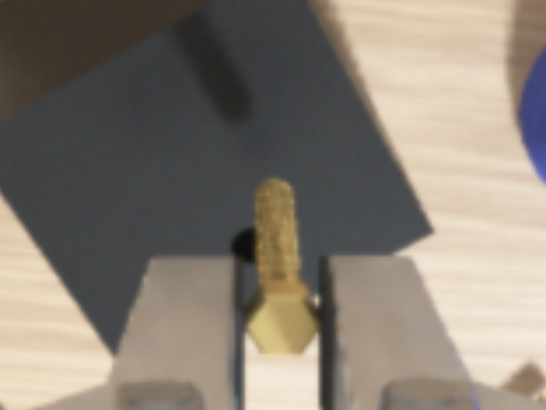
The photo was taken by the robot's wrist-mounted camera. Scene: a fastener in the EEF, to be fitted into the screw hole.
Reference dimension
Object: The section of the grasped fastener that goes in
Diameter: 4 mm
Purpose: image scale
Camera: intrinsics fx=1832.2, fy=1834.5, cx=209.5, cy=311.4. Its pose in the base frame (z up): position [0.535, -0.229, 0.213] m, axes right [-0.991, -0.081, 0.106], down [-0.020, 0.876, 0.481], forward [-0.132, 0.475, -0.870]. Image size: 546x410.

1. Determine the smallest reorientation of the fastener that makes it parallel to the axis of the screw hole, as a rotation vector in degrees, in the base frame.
[0, -6, 0]
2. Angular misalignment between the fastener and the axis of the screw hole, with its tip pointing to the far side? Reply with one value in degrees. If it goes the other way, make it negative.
2
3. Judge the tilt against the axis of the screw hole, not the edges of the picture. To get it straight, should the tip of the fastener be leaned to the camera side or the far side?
Lean it 2° to the camera side.
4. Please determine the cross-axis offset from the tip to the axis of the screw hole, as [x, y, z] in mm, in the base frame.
[0.7, 8.9, 0.0]
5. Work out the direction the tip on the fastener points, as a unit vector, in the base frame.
[-0.11, -0.01, -0.99]
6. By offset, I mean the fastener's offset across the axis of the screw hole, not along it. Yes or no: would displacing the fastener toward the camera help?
No
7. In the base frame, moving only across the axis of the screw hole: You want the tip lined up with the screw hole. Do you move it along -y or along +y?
+y
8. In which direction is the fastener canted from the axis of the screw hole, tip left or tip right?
Right
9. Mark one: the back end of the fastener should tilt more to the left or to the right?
right
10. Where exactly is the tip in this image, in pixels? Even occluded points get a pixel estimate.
(273, 196)
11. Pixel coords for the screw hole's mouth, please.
(251, 246)
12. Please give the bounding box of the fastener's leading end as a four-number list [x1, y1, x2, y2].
[255, 179, 292, 213]
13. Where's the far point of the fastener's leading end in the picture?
(278, 212)
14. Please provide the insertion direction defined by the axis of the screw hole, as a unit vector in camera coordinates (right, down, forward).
[-0.11, -0.48, 0.87]
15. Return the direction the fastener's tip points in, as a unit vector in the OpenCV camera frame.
[0.00, -0.48, 0.88]
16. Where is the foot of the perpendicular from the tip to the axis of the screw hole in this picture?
(258, 272)
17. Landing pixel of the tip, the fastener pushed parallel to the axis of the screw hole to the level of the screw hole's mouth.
(265, 171)
